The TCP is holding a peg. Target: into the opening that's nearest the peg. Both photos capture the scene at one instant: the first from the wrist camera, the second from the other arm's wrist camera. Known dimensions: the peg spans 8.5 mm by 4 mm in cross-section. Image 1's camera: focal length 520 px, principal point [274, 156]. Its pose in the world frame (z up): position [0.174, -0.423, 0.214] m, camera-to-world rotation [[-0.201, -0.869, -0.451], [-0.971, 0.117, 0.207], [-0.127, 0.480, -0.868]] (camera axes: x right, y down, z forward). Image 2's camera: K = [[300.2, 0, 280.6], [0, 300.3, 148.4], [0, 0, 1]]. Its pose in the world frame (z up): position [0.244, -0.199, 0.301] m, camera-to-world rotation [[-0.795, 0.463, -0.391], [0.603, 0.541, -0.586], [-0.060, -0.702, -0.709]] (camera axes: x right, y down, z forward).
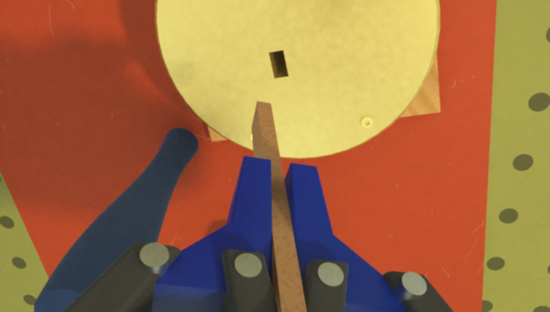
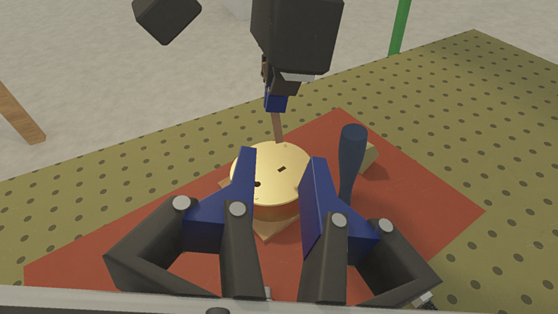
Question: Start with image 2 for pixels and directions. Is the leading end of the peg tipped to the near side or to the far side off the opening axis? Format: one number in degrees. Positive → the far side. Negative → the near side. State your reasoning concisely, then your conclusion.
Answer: If it were straight, the peg would be seen about 46° from end-on
It's seen about 58° from end-on
Its tail end leans 58 - 46 = 12° to the far side, so its leading end points to the near side
Answer: -12

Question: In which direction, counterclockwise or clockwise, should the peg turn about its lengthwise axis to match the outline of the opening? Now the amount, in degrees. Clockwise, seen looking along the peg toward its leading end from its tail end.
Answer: counterclockwise, 24°

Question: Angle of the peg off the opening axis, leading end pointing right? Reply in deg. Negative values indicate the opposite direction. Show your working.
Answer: Leading end at [279, 142]
50 mm back along its center line: [272, 98]
If it were straight, that would be at [276, 103]
The difference has a component of 3.1 px left
At about 1.05 px/mm, that's 3.1 / 1.05 = 3.0 mm
Its tail end leans asin(3.0 / 50) = 3° that way, so its leading end points right
Answer: 3
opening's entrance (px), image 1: [278, 64]
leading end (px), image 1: [261, 115]
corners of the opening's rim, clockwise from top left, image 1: [268, 52], [283, 50], [288, 76], [274, 78]
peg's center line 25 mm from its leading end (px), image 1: [266, 160]
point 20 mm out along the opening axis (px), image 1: [271, 85]
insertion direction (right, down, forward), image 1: [0.13, -0.48, 0.87]
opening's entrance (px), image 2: [281, 169]
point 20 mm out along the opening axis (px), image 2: [280, 157]
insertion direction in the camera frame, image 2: [0.06, 0.70, 0.71]
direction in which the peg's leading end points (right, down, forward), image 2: [0.13, 0.82, 0.56]
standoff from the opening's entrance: 43.1 mm
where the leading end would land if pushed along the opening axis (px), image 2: [281, 168]
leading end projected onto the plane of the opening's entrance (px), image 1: [279, 65]
